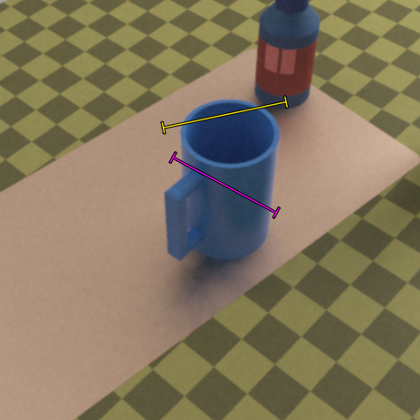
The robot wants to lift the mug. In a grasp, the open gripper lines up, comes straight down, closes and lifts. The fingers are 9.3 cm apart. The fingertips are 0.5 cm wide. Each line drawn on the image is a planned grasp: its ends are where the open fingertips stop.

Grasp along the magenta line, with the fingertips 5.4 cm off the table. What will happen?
It's held firmly, and lifts cleanly.
